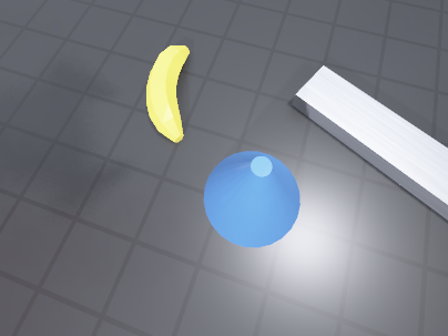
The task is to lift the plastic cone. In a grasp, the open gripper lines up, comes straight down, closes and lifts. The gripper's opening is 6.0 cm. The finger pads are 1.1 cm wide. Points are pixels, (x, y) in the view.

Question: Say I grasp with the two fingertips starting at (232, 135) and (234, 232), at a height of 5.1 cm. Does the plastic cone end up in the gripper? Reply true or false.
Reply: false
